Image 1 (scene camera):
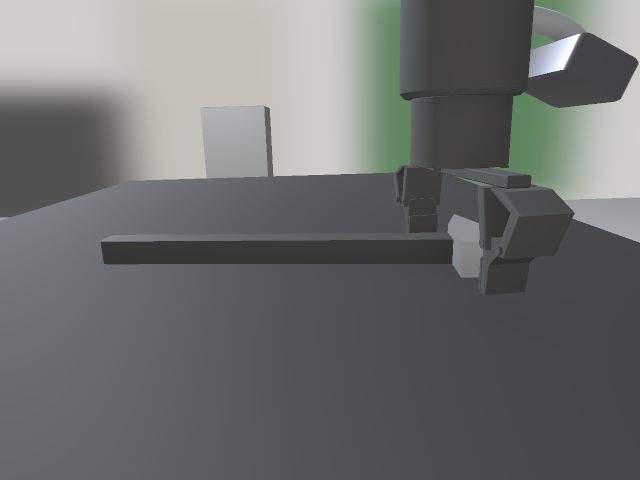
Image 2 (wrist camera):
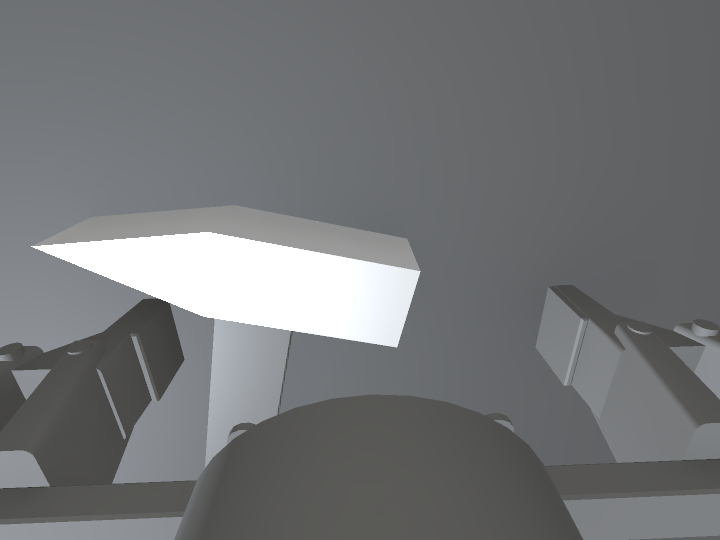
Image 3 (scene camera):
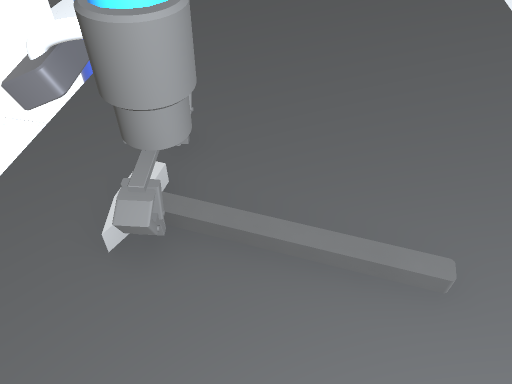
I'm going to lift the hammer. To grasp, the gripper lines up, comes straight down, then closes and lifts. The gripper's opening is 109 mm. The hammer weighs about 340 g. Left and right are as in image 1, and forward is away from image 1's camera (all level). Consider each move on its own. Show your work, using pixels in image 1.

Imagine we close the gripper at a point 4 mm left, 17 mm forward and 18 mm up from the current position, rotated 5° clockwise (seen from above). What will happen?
Open fingertips: (420, 211) and (472, 247)
Their height above the table: 27 mm
Way in: clear.
Between the pads: nothing. They close 4 mm short of it.
Answer: The fingers miss it, and close on air.

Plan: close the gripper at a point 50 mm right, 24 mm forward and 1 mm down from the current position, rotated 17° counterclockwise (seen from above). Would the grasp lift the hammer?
Open fingertips: (461, 232) and (591, 269)
Their height above the table: 8 mm
Way in: a finger hits the hammer at (457, 215).
Answer: No.
